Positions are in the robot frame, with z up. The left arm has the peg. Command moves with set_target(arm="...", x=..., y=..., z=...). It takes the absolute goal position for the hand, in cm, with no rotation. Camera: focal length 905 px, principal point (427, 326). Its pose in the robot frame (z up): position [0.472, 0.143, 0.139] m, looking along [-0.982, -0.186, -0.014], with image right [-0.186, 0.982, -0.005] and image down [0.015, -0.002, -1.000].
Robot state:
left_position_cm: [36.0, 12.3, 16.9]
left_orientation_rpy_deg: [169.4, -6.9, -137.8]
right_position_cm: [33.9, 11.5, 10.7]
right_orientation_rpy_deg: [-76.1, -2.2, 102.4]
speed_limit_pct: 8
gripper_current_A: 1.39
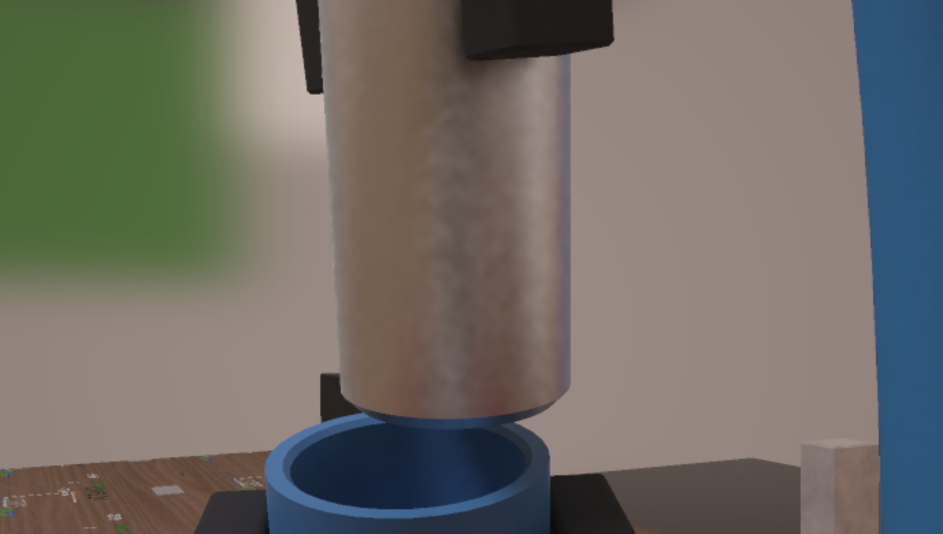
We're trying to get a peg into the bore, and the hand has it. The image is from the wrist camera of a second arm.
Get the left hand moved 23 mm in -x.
set_target(arm="left", x=33.7, y=12.3, z=16.9)
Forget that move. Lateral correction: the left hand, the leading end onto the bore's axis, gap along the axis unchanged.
set_target(arm="left", x=36.2, y=11.6, z=16.9)
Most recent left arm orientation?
[169.4, -6.9, -137.8]
